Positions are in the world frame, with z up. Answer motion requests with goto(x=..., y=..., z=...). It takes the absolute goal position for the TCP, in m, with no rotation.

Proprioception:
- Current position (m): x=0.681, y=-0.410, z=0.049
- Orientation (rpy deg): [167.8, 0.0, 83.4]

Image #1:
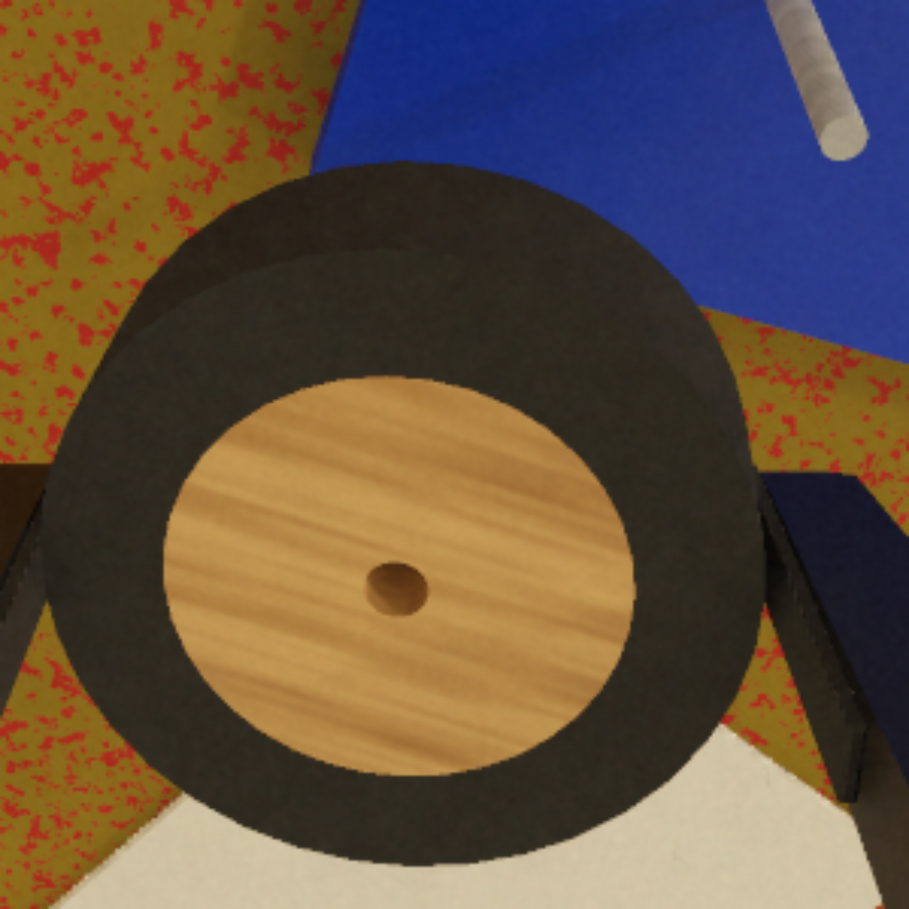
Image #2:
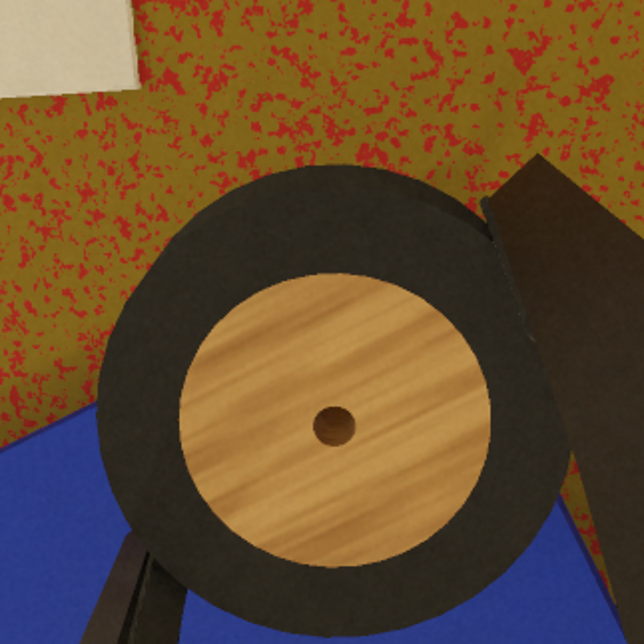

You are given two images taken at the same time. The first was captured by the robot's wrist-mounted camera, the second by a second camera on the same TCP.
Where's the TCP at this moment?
x=0.681, y=-0.410, z=0.049

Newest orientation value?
[167.8, 0.0, 83.4]

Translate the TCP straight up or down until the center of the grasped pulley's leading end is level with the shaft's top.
goto(x=0.681, y=-0.410, z=0.037)
